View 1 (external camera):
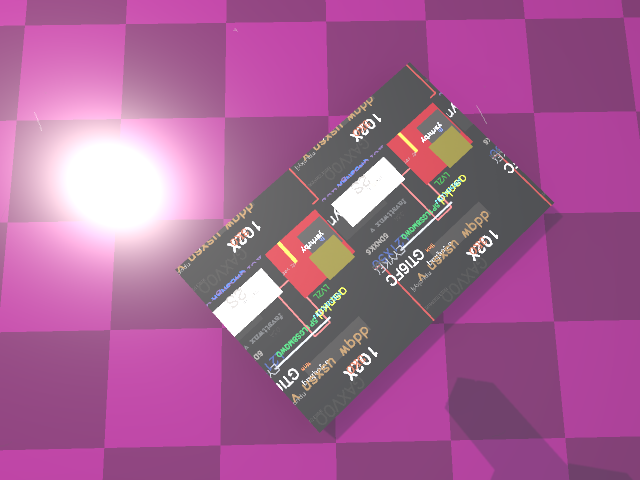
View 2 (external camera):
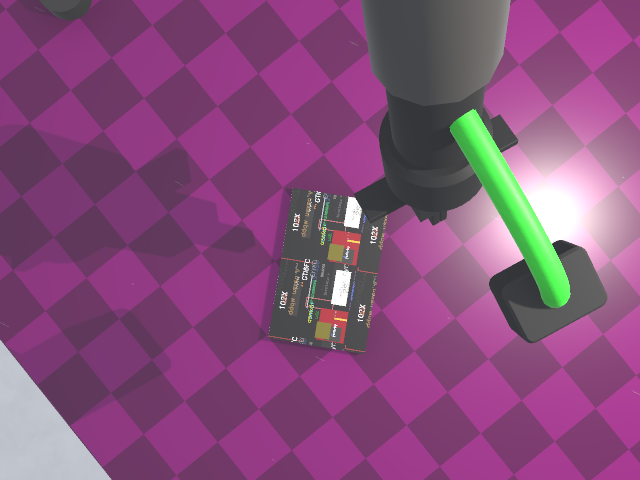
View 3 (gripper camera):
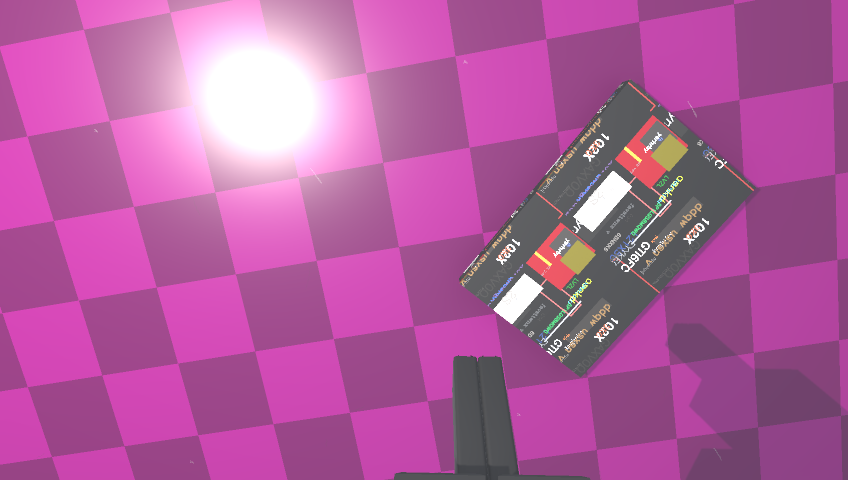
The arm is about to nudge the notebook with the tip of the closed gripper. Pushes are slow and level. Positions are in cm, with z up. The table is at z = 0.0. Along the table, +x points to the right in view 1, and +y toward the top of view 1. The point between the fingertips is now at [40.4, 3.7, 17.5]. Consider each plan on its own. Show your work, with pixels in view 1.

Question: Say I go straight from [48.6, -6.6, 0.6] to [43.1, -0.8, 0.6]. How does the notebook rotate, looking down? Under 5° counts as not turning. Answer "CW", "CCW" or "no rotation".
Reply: Center of mass: [366, 237]
Path: [366, 458] to [240, 316]
Looking along the push, its line passes 6.4 cm left of the center of mass.
Pushing on the left turns it clockwise.
Answer: CW

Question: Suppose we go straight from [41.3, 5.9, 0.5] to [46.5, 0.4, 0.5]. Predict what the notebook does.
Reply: Center of mass: [366, 237]
Path: [205, 169] to [316, 289]
Looking along the push, its line passes 3.2 cm right of the center of mass.
Pushing on the right turns it counterclockwise.
Answer: It slides, and turns counterclockwise by about 30° (seen from above).

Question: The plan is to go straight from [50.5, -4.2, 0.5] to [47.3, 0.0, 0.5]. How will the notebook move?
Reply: Center of mass: [366, 237]
Path: [410, 398] to [336, 298]
Looking along the push, its line passes 2.7 cm left of the center of mass.
Pushing on the left turns it clockwise.
Answer: It slides, and turns clockwise by about 20° (seen from above).

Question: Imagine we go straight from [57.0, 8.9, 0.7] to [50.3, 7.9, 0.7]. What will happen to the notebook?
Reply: Center of mass: [366, 237]
Path: [541, 108] to [398, 127]
Looking along the push, its line passes 4.9 cm right of the center of mass.
Pushing on the right turns it counterclockwise.
Answer: It slides, and turns counterclockwise by about 15° (seen from above).

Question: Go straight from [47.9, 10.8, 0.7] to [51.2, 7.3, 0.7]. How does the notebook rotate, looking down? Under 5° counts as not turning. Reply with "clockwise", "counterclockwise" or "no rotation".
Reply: Center of mass: [366, 237]
Path: [346, 69] to [418, 141]
Looking along the push, its line passes 4.9 cm left of the center of mass.
Pushing on the left turns it clockwise.
Answer: clockwise

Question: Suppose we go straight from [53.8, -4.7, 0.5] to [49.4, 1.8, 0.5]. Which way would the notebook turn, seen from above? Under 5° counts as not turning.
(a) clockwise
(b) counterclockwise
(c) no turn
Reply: Center of mass: [366, 237]
Path: [488, 409] to [381, 258]
The line of the push goes through the center of mass.
That leaves almost no lever to turn it.
Answer: c
